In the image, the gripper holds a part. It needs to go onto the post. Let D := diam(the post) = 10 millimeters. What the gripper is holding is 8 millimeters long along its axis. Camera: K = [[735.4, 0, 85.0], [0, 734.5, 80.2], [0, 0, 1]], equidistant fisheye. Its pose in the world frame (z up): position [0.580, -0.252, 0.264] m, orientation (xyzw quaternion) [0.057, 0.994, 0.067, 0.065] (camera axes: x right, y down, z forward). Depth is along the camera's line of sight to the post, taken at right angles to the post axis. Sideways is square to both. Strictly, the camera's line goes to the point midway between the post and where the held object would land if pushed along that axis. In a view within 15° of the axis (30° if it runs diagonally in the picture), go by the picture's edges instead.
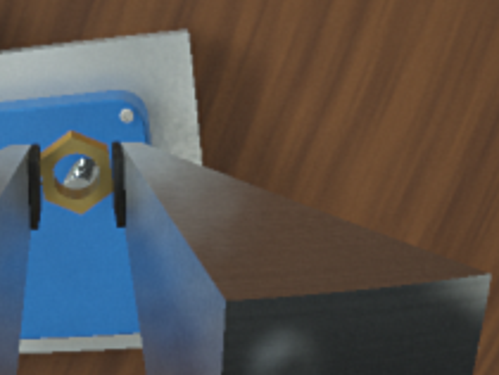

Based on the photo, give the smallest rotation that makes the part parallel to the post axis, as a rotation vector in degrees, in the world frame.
[1, 8, 0]

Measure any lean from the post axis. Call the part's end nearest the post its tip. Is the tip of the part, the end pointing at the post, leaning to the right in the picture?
No

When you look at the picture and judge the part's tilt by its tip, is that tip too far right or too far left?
The tip is too far left.

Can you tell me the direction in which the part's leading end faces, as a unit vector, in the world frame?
[0.14, -0.02, -0.99]

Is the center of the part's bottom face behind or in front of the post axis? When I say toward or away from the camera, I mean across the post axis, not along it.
In front

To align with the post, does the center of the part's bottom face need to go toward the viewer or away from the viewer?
Away

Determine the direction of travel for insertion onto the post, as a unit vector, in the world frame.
[0.00, 0.00, -1.00]

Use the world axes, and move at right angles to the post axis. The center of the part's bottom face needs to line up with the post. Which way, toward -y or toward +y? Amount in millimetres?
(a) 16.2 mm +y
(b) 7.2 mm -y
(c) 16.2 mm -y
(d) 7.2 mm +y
a

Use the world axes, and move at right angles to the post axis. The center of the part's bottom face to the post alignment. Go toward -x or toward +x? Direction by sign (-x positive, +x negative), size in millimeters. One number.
-6.5

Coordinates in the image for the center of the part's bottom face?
(76, 167)

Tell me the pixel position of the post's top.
(76, 193)

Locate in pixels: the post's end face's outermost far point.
(69, 207)

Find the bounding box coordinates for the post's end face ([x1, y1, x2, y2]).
[60, 177, 93, 209]

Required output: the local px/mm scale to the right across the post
3.5

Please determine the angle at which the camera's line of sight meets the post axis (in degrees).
18.6

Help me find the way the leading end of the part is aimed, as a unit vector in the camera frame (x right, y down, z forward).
[-0.02, -0.14, 0.99]

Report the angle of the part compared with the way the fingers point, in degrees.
0.0

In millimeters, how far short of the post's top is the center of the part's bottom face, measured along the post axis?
33.6 mm

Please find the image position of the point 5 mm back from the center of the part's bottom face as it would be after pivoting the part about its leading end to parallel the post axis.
(73, 172)

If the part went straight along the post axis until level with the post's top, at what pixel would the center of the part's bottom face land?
(92, 136)

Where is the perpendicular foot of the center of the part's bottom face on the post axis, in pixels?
(58, 232)

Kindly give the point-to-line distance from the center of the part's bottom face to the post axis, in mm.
17.5
